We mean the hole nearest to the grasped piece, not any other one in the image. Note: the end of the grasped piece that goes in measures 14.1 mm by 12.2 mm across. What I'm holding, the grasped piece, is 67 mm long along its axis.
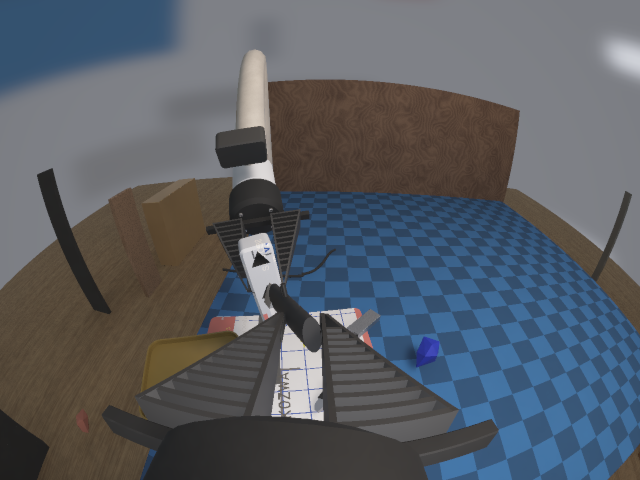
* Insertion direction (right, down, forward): [-0.36, -0.46, 0.81]
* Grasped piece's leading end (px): [269, 289]
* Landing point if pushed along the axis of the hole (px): [259, 257]

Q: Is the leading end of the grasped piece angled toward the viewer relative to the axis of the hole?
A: No

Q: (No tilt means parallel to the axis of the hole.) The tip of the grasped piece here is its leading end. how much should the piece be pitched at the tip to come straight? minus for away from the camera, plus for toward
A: +17°
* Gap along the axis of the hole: 0.0435 m

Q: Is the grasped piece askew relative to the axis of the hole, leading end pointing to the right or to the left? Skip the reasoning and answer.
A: Left

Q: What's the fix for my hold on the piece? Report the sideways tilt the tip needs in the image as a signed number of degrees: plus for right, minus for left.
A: 10°
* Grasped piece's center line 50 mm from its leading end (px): [297, 320]
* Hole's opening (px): [259, 260]

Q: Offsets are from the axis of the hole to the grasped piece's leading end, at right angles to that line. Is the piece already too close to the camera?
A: Yes

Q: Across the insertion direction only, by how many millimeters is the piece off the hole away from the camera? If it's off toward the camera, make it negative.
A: -3.1 mm
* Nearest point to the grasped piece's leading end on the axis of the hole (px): [270, 293]
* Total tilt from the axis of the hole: 19 degrees
